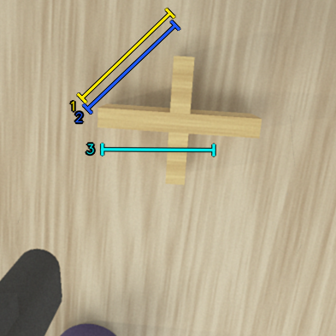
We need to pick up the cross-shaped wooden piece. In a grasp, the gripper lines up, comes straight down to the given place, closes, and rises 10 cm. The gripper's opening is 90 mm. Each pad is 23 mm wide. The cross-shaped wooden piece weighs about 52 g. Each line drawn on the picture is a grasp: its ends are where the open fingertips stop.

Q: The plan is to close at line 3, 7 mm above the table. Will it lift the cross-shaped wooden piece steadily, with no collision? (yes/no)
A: yes
